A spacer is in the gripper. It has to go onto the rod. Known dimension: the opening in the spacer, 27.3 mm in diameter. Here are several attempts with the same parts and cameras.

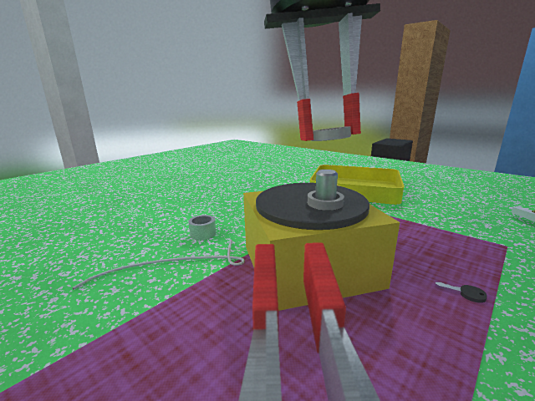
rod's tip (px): (327, 171)
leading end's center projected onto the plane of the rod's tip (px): (328, 172)

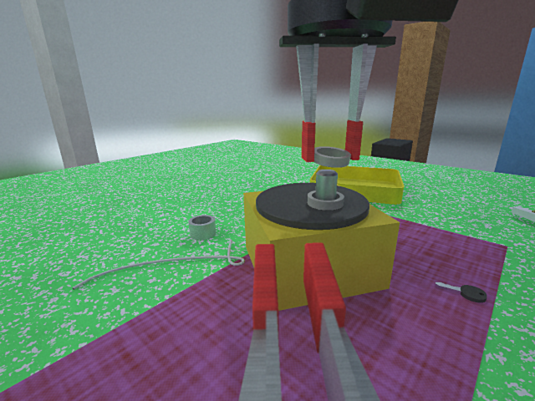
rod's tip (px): (327, 171)
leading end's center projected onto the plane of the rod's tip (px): (329, 172)

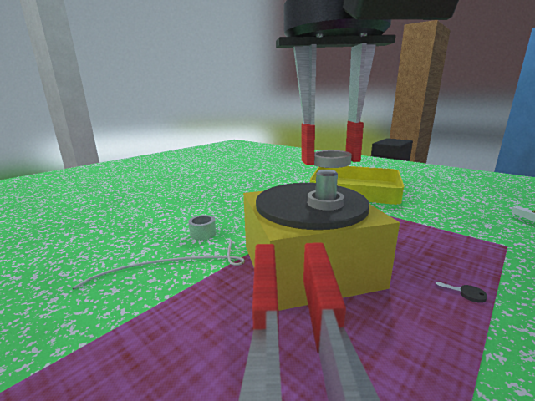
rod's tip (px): (327, 171)
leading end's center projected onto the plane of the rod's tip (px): (330, 173)

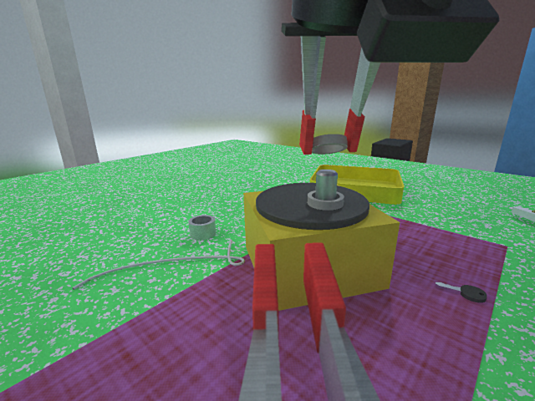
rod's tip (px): (327, 171)
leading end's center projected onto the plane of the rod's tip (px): (326, 171)

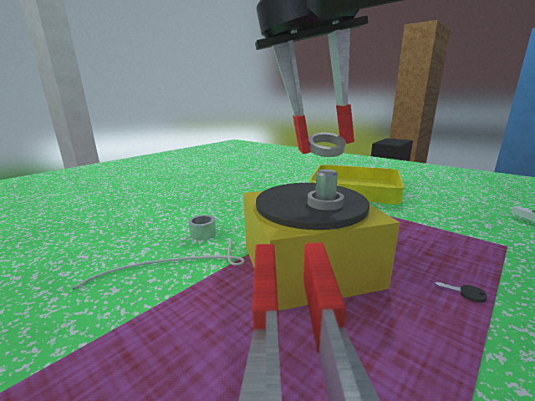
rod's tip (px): (327, 171)
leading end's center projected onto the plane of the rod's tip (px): (324, 168)
